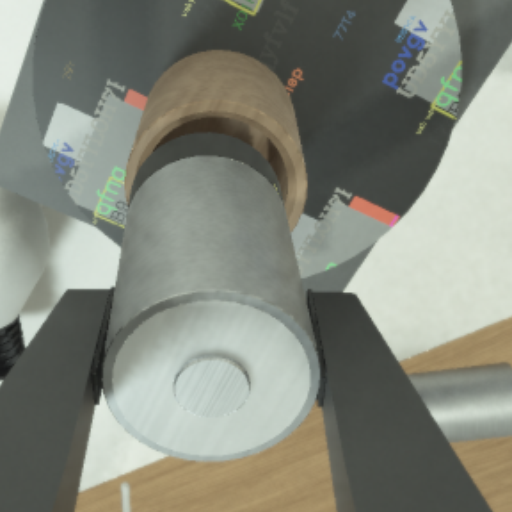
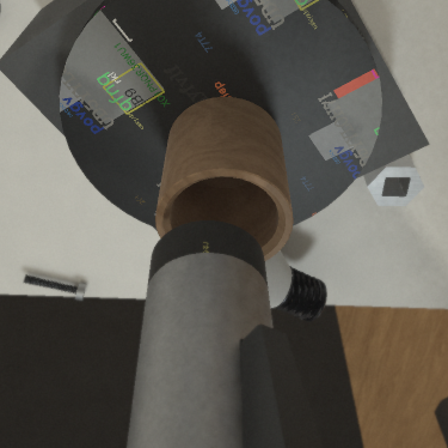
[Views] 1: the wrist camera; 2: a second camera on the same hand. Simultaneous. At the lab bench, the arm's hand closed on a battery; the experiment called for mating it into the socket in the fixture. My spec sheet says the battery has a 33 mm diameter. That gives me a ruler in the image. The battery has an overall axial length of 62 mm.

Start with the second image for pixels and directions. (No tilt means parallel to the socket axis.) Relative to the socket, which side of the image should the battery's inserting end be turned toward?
Right

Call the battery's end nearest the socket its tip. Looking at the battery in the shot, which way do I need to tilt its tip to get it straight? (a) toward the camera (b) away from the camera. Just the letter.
a

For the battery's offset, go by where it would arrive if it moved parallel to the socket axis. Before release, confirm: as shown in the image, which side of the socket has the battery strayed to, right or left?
Left
